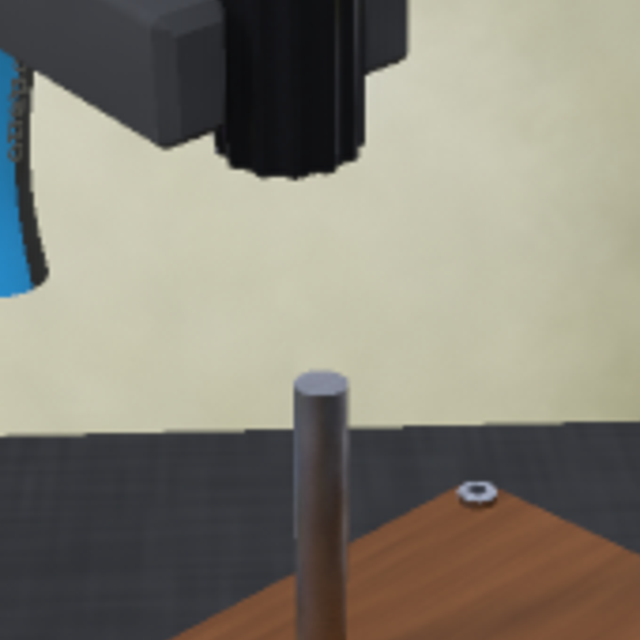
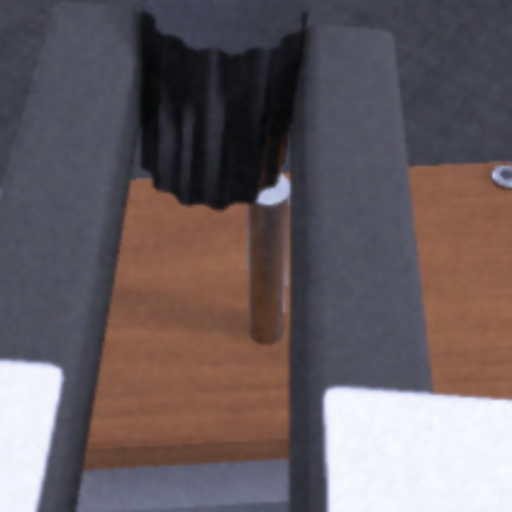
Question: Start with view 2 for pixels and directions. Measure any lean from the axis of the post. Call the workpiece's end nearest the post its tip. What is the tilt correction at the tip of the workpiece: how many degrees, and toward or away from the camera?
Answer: 5° away from the camera
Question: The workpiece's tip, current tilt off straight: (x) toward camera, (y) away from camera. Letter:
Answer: x
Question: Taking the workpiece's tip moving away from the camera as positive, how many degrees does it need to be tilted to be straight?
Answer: 5°
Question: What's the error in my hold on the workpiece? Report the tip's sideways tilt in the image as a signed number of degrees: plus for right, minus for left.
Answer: -5°
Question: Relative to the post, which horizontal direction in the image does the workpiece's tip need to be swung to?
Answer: Right
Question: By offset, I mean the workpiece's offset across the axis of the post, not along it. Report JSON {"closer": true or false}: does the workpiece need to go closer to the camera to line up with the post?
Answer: {"closer": false}
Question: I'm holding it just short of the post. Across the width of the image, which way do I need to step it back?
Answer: To the right.
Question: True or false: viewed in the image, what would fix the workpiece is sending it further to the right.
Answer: True
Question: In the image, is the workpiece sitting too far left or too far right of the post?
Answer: Left
